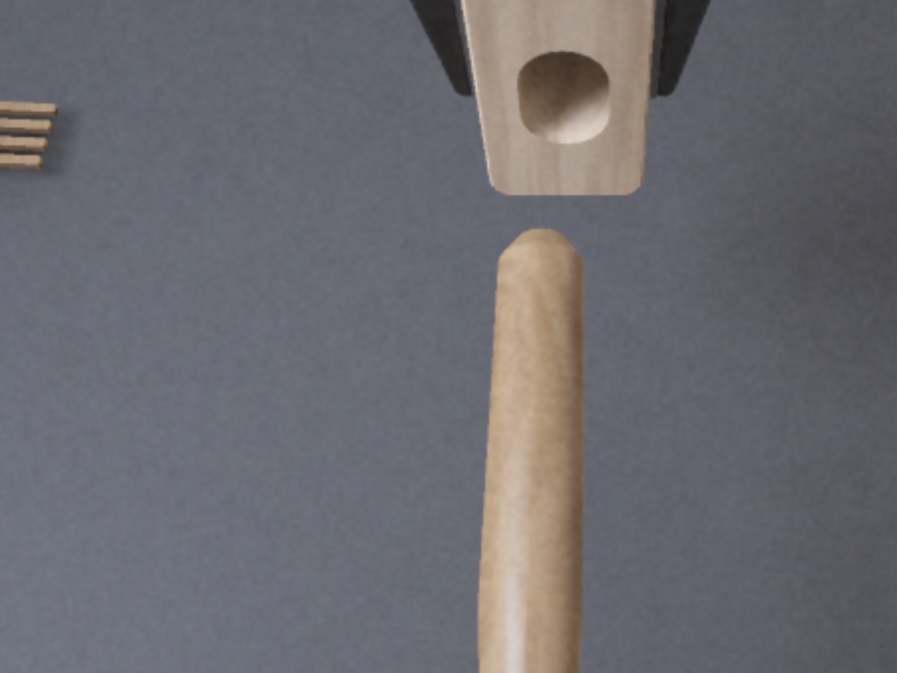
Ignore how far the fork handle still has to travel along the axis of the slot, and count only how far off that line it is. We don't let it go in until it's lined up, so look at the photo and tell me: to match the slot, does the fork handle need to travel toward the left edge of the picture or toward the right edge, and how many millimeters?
Toward the right edge, 2.1 mm

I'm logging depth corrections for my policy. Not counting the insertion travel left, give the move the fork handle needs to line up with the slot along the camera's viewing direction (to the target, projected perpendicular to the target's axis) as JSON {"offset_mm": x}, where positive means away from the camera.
{"offset_mm": 1.2}

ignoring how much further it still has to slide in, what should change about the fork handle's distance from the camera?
make it farther

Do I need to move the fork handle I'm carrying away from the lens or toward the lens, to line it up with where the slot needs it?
I need to move it away from the lens.
